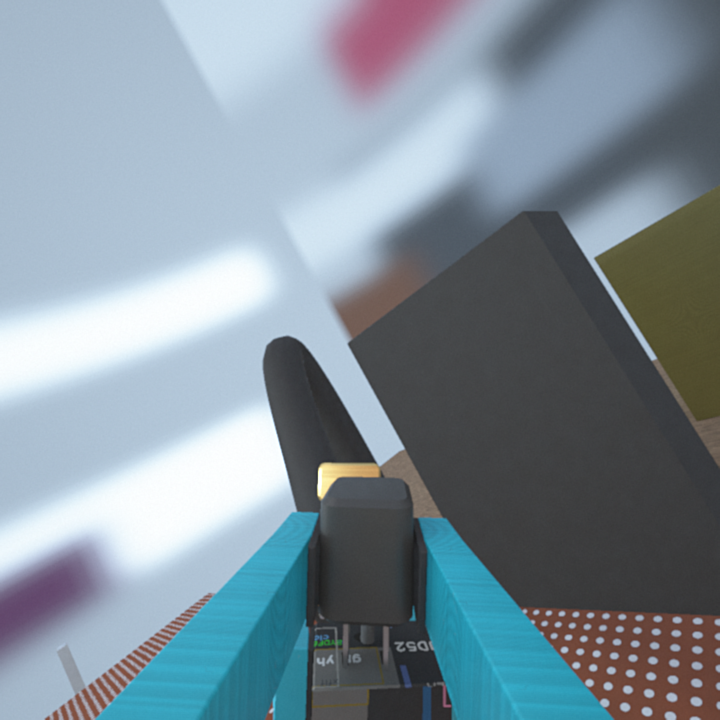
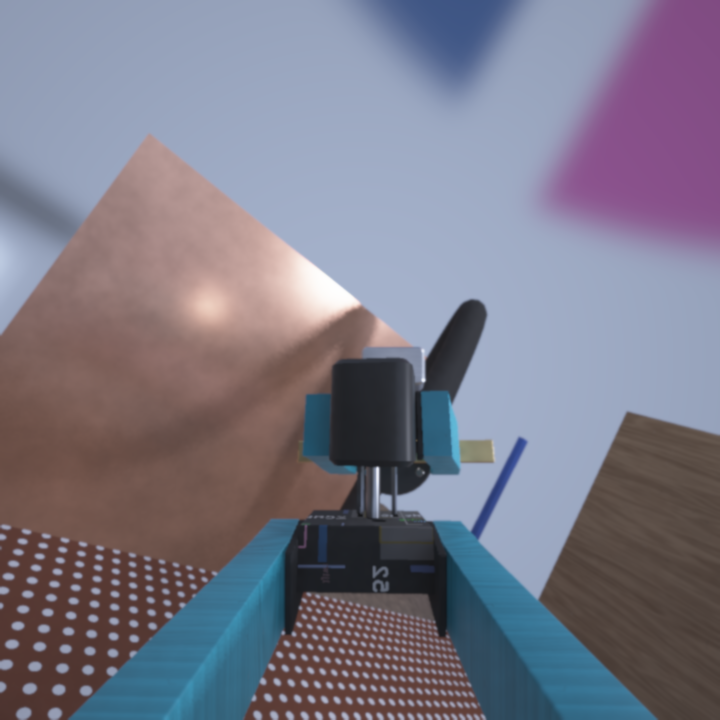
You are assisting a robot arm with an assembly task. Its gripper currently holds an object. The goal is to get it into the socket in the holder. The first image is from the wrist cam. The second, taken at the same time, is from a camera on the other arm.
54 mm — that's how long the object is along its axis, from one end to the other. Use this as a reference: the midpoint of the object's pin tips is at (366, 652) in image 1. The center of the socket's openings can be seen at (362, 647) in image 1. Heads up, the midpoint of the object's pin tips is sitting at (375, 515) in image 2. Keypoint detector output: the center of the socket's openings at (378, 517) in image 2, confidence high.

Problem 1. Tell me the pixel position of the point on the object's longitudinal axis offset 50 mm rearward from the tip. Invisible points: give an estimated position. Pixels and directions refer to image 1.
(368, 498)
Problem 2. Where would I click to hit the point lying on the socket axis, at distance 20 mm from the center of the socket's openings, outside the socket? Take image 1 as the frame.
(364, 586)
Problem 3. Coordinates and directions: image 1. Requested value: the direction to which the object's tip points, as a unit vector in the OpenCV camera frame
[-0.01, 1.00, -0.08]
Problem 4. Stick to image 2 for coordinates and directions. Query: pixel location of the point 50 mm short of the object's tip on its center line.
(376, 377)
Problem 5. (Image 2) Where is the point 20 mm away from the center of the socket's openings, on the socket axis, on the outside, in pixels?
(378, 458)
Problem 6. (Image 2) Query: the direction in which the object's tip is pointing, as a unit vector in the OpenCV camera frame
[-0.02, 0.97, -0.23]
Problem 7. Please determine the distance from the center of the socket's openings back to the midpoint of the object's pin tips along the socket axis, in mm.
0.2 mm
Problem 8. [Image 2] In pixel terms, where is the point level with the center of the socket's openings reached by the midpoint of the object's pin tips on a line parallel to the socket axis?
(375, 516)
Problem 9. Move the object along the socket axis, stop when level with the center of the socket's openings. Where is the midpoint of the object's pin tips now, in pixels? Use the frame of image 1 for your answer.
(366, 653)
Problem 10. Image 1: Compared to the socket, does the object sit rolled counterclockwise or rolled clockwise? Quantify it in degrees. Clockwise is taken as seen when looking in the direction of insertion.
clockwise, 9°
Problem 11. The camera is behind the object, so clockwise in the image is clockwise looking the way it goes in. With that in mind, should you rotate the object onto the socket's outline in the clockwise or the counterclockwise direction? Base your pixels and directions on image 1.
Rotate it in the counterclockwise direction.
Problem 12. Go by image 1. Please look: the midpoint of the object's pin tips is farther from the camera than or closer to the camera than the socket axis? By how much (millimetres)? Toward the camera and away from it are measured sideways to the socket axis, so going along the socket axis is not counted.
closer, 2.7 mm
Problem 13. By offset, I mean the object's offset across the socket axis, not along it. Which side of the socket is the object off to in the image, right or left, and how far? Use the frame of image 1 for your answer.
Right, 1.3 mm
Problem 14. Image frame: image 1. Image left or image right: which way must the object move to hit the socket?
Image left
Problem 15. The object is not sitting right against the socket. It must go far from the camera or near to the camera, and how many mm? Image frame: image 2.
Near to the camera, by 2.8 mm.
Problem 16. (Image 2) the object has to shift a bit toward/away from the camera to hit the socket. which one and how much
toward, 2.8 mm
